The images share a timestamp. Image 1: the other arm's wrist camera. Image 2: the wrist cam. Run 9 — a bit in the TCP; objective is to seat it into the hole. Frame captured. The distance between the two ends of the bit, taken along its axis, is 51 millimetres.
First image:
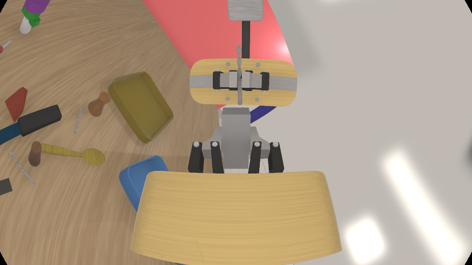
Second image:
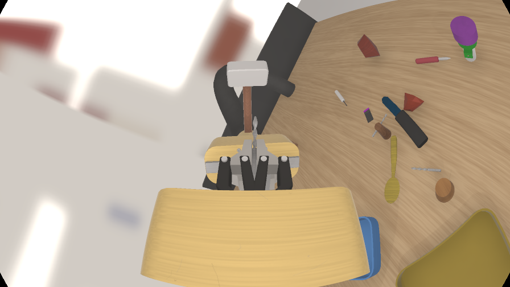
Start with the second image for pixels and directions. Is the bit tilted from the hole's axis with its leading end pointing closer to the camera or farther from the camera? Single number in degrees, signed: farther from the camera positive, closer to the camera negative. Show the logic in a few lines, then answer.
Leading end at (253, 169)
50 mm back along its center line: (255, 118)
If it were straight, that would be at (253, 120)
The difference has a component of 1.7 px farther from the camera
At about 0.65 px/mm, that's 1.7 / 0.65 = 2.6 mm
Its back end leans asin(2.6 / 50) = 3° that way, so its leading end points closer to the camera
So: -3
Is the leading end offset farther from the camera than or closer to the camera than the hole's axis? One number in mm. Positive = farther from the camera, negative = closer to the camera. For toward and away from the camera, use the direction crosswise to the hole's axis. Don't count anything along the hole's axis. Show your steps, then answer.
The second image: leading end at (253, 169), hole at (261, 168)
The first image: leading end at (240, 104), hole at (231, 110)
Let g be the gap along the axis, d the offset away from the second image's camera, and s the offset to the right in the second image
s ≈ -6.7 mm
In the second image it looks -0.8 mm out along the axis: 0.71 g + 0.7 d + 0.02 s = -0.8
In the first image it looks 4.8 mm out along the axis: 0.95 g - 0.31 d + 0.05 s = 4.8
Solving: g = 3.8 mm, d = -4.8 mm
So: -4.8
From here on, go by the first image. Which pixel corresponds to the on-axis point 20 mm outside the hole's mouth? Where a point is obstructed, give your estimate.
(231, 86)
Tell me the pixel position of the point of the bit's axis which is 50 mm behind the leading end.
(238, 45)
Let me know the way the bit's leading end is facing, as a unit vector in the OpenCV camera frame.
[0.03, 0.87, 0.49]
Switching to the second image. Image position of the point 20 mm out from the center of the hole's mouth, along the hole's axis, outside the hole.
(261, 151)
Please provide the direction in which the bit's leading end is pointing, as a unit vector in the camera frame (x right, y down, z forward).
[-0.02, 0.83, 0.55]
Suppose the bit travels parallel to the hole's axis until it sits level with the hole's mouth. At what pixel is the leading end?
(253, 172)
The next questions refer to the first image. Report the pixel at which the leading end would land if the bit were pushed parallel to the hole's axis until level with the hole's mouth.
(240, 108)
